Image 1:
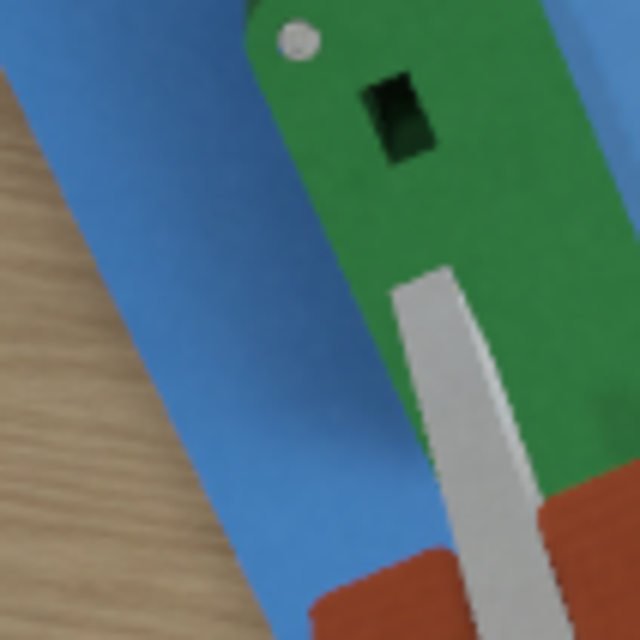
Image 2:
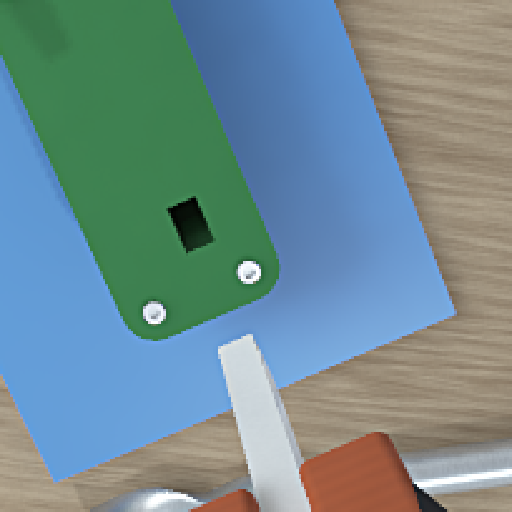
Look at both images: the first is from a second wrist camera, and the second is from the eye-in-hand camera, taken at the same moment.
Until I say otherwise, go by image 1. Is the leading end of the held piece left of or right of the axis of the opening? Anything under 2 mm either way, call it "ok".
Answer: ok
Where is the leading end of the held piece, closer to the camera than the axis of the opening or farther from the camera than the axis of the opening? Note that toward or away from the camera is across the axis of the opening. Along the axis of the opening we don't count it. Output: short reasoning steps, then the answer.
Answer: Image 1: tip at (440, 321), opening at (398, 118)
Image 2: tip at (247, 366), opening at (191, 225)
Let g be the gap along the axis, d the offset away from image 1's camera, and s the offset to the right in image 1
s ≈ -0.1 mm
In image 1 it looks 15.3 mm out along the axis: 0.27 g + 0.96 d = 15.3
In image 2 it looks 19.2 mm out along the axis: 0.25 g - 0.95 d - 0.17 s = 19.2
Solving: g = 66.4 mm, d = -2.7 mm
Answer: Closer
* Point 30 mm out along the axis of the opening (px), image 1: (417, 210)
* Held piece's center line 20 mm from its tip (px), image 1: (471, 423)
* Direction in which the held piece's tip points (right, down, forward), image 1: [0.02, -0.29, 0.96]
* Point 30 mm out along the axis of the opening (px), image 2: (210, 271)
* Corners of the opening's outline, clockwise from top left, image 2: (167, 209), (195, 196), (215, 241), (186, 253)
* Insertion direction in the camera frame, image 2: [0.00, -0.28, 0.96]
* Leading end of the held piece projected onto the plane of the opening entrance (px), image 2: (195, 240)
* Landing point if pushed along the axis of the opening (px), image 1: (391, 92)
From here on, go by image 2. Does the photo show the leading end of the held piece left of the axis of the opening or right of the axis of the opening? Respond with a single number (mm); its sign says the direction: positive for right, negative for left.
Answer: 0.7
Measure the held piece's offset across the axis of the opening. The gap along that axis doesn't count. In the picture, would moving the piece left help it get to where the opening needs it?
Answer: Yes
